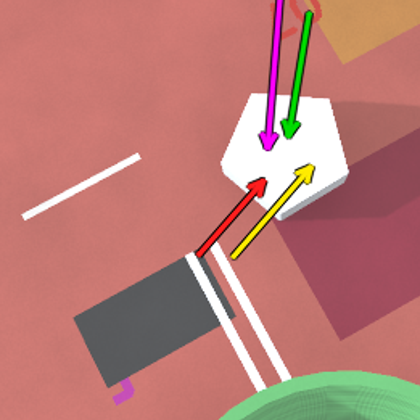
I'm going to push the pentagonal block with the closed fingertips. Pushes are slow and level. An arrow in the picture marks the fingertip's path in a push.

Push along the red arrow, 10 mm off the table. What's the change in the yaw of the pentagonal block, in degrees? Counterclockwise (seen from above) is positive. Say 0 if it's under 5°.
0
